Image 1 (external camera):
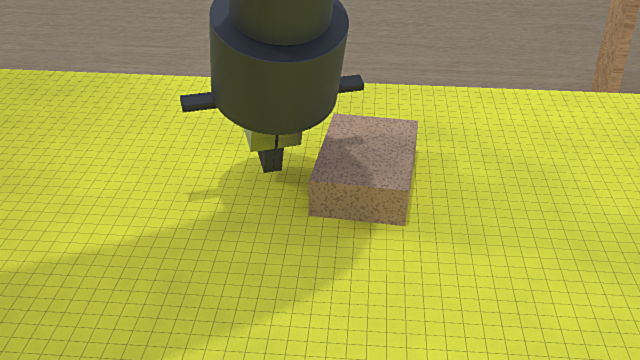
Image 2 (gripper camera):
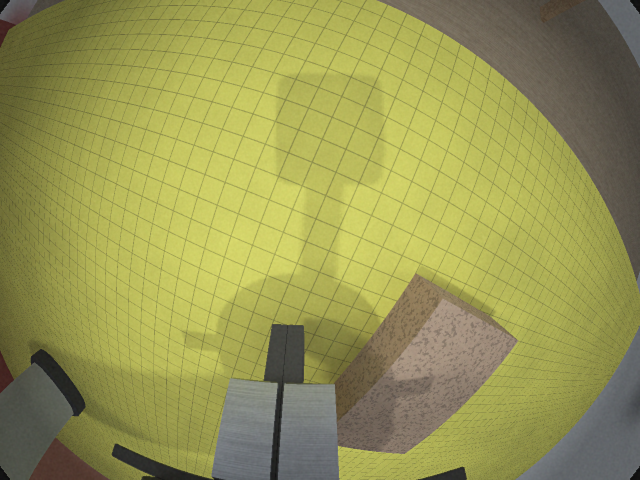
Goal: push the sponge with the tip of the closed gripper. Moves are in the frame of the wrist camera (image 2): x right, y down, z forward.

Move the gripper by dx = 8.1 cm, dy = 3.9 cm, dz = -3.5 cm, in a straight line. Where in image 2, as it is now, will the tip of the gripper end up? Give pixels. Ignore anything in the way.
(475, 431)

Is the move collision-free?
No

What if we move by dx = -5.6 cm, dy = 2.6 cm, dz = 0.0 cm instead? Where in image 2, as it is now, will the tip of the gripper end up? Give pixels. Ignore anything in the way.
(187, 371)

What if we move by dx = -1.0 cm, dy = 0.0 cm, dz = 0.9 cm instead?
(271, 329)

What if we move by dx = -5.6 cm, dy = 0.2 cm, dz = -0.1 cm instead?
(179, 332)
